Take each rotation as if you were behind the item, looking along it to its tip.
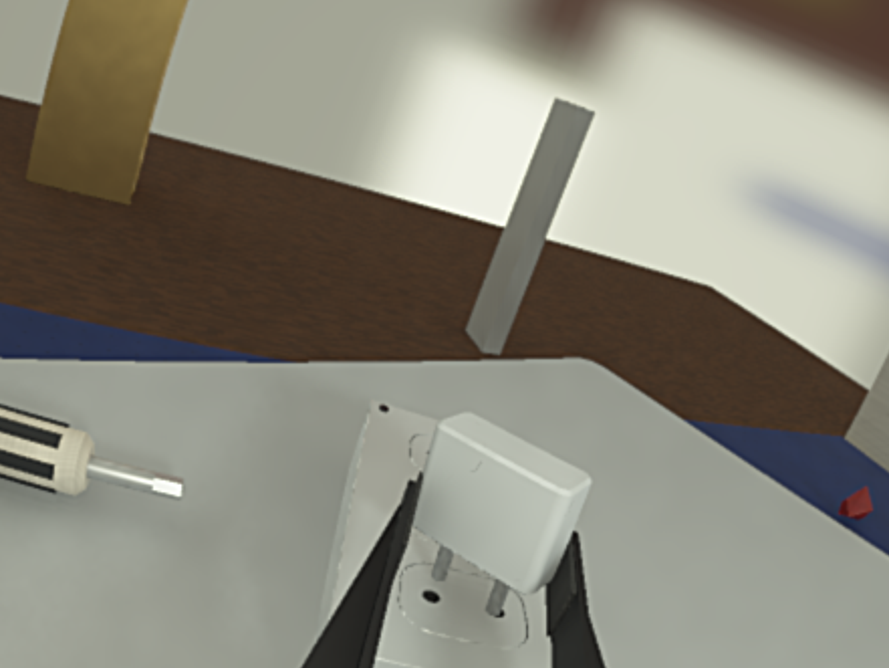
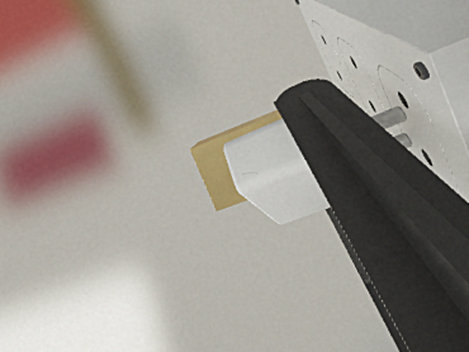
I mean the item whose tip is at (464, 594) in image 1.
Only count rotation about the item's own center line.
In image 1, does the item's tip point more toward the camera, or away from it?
away
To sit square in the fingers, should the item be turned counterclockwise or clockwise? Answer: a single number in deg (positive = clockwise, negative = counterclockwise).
-32
